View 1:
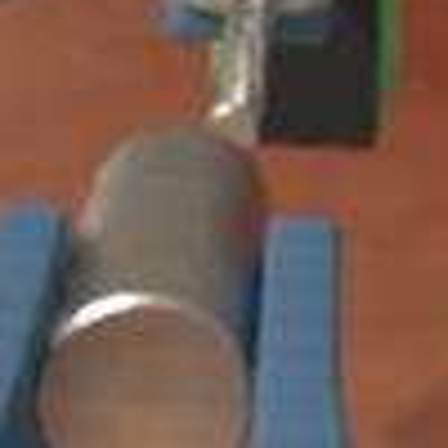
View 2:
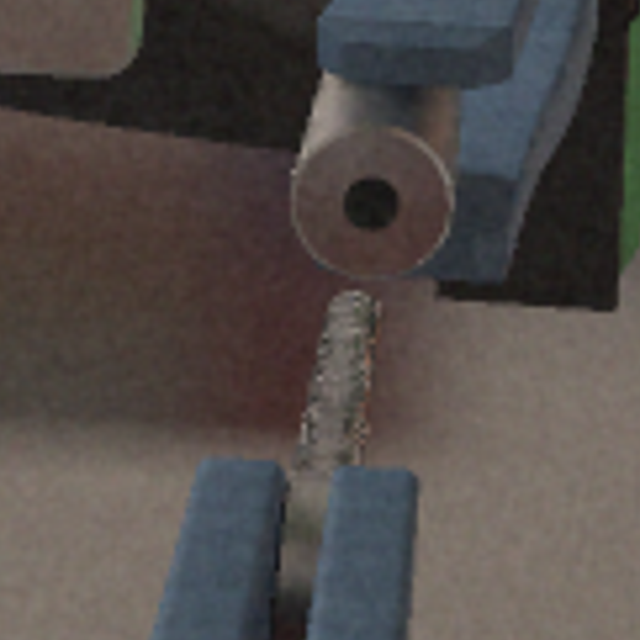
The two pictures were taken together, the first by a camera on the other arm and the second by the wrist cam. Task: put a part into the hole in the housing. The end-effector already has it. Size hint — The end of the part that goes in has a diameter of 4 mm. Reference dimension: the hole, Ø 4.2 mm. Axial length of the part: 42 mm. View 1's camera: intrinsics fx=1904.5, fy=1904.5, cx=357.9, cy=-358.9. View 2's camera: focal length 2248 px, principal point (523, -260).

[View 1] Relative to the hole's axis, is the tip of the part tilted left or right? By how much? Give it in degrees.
0.0°

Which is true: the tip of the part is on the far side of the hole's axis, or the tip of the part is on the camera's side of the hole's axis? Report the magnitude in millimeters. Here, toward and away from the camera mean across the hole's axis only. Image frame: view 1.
0.5 mm to the camera's side
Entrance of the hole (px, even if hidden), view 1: (181, 208)
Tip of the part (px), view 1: (232, 131)
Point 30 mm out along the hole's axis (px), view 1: (210, 56)
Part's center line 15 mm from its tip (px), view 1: (242, 61)
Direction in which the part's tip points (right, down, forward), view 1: [0.01, 0.13, -0.99]
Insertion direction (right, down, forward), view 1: [0.01, 0.13, -0.99]
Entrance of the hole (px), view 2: (371, 204)
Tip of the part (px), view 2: (354, 316)
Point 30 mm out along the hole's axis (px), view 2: (337, 389)
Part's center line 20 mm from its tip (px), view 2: (328, 459)
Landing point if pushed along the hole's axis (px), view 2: (368, 238)
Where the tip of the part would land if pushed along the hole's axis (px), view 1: (221, 208)

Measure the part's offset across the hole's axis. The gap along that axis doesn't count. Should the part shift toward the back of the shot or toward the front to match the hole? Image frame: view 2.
Toward the front

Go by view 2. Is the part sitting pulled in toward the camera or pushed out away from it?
Pushed out away from the camera, 2.7 mm.
